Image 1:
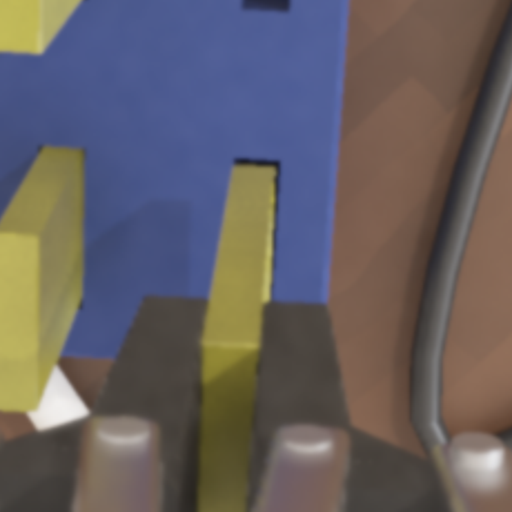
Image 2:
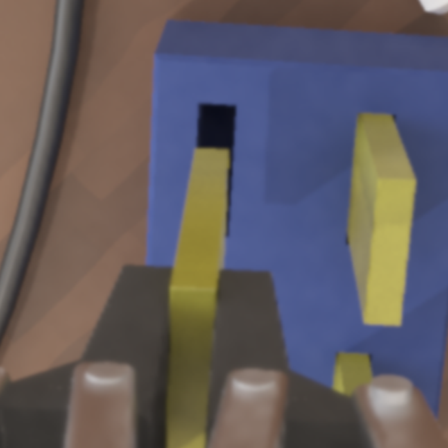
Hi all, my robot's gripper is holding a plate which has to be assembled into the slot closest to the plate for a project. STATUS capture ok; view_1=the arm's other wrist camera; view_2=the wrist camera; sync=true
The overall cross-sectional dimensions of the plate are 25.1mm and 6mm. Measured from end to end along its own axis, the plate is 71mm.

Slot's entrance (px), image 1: [252, 240]
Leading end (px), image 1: [250, 248]
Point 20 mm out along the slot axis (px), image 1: [247, 282]
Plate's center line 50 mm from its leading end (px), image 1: [235, 378]
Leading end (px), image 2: [209, 215]
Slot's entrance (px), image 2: [213, 171]
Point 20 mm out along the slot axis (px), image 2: [210, 201]
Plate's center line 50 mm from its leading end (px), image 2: [197, 318]
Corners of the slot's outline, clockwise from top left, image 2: [198, 102], [236, 105], [228, 237], [191, 235]
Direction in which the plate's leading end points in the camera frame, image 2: [0.02, -0.34, 0.94]
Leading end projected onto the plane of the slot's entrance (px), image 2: [212, 190]
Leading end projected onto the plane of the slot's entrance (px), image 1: [254, 216]

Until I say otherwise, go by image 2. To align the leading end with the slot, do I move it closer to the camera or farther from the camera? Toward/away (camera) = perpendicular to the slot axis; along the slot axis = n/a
Closer

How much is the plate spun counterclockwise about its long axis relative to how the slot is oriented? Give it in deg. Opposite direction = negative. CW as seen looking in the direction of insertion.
0.9
